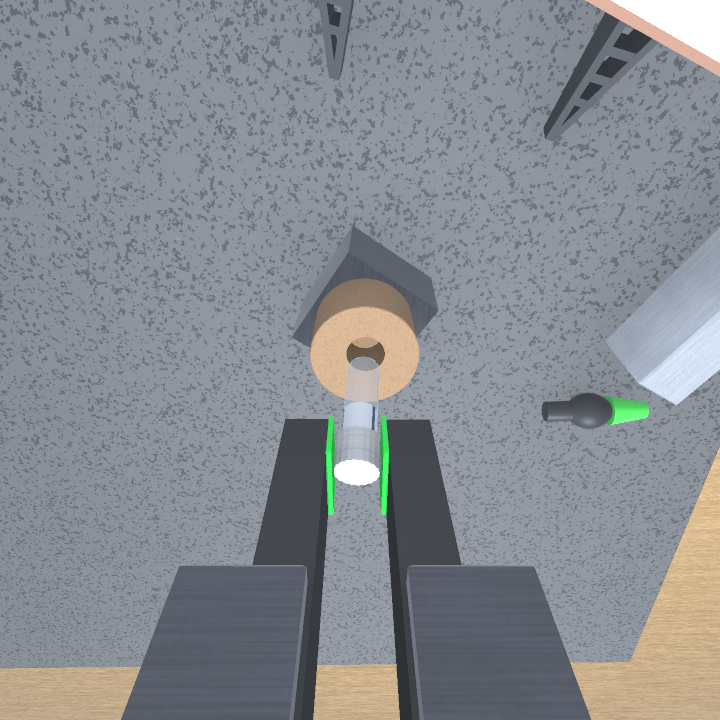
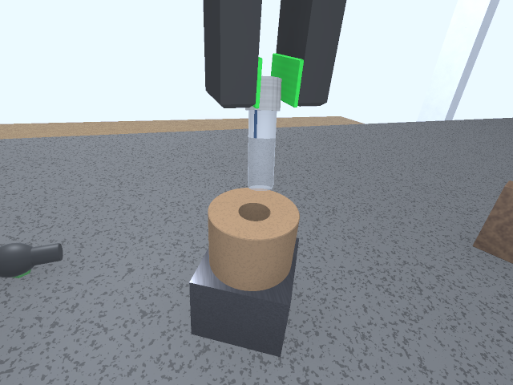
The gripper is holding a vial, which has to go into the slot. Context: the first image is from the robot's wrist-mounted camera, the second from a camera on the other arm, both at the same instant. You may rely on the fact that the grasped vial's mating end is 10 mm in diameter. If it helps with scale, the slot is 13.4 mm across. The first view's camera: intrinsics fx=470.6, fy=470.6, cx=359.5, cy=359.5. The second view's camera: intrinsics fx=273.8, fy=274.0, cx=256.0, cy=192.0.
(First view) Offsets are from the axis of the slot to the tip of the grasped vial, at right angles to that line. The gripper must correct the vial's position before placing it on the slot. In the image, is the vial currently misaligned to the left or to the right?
To the left
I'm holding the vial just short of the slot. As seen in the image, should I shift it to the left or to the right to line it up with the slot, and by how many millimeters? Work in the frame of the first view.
To the right, 0.7 mm
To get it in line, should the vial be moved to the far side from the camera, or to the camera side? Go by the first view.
To the far side from the camera, 2.3 mm.
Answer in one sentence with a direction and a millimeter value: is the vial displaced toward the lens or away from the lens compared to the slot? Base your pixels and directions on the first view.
It is displaced 2.3 mm toward the lens.
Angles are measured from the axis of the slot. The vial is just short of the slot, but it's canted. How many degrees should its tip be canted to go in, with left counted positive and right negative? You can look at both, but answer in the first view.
+3.7°
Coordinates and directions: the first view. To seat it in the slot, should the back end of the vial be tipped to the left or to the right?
right
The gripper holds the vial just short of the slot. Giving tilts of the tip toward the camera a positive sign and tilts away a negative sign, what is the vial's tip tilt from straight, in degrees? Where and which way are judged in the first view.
+14.9°
